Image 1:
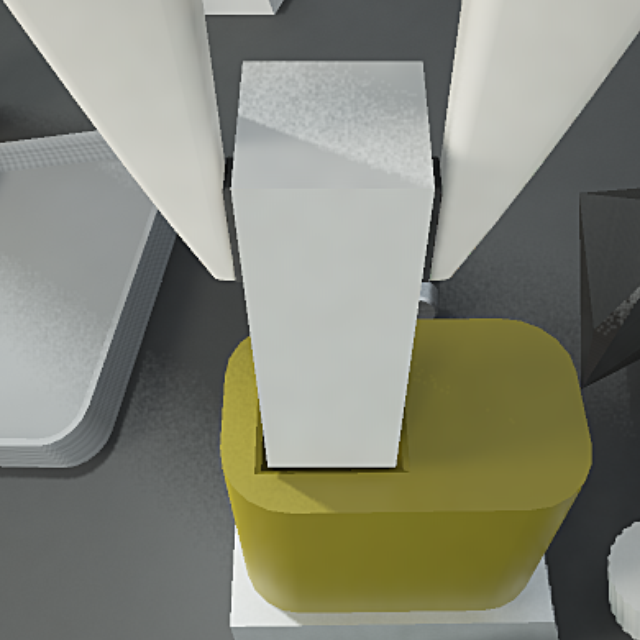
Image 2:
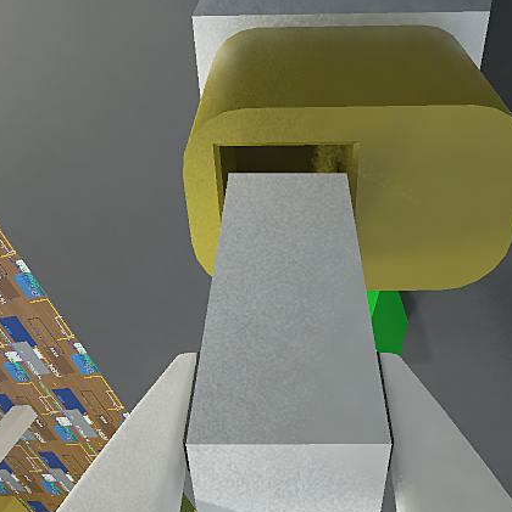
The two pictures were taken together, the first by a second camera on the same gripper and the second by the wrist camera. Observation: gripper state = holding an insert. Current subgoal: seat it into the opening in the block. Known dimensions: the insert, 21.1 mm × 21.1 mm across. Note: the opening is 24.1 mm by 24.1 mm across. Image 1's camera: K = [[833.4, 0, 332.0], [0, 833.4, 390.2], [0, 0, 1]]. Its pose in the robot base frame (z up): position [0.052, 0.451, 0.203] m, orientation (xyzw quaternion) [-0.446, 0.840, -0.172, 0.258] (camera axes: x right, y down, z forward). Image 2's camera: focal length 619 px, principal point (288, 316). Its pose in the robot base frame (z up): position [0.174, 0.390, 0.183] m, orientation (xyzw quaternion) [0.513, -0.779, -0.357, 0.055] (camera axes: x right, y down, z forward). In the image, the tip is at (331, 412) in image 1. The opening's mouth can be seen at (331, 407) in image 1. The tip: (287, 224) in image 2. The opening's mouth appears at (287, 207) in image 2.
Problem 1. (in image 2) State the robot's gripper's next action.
Move the insert 2.4 mm to the near side. Then guide it straight in.
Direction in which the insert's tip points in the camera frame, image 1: [0.00, 0.54, 0.84]
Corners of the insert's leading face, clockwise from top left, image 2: (228, 173), (346, 173), (340, 269), (235, 269)
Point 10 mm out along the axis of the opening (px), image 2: (287, 235)
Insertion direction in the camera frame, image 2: [0.00, -0.63, 0.77]
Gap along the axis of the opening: 2.2 mm
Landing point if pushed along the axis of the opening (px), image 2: (287, 218)
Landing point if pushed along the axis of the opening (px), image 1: (331, 418)

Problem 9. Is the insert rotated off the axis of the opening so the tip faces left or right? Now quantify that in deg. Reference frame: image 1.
0°
